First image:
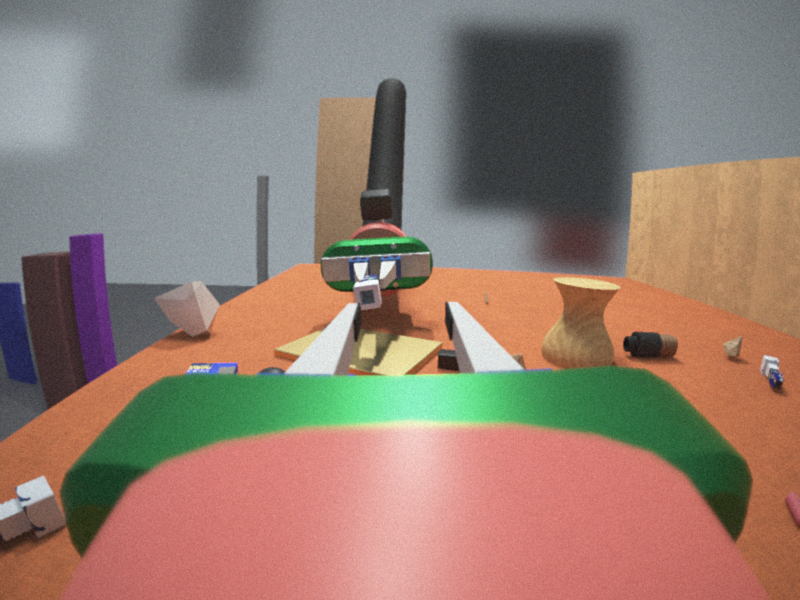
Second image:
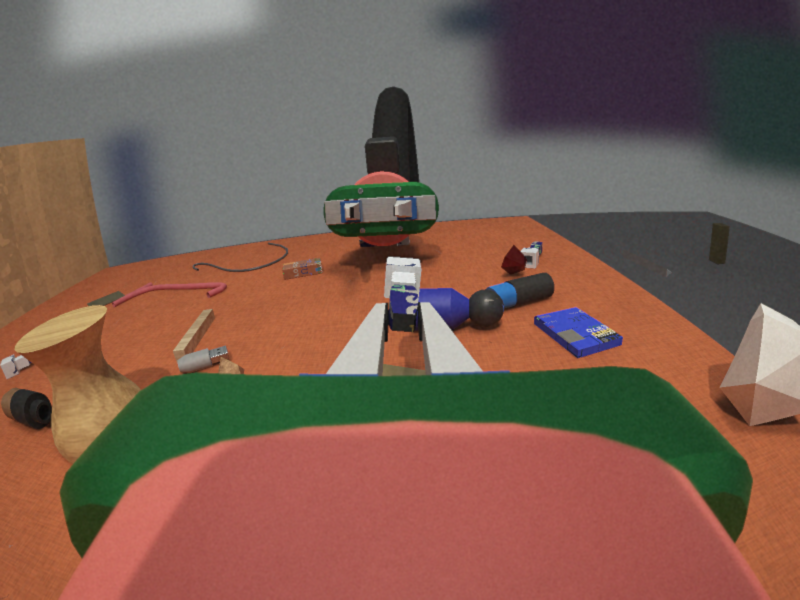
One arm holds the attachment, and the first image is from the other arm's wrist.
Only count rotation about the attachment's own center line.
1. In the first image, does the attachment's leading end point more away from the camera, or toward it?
toward
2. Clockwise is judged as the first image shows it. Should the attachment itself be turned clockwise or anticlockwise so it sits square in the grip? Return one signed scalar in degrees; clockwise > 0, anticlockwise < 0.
5.3
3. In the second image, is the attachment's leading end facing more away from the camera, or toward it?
away
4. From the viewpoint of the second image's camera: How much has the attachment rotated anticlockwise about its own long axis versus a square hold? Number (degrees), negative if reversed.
-5.3
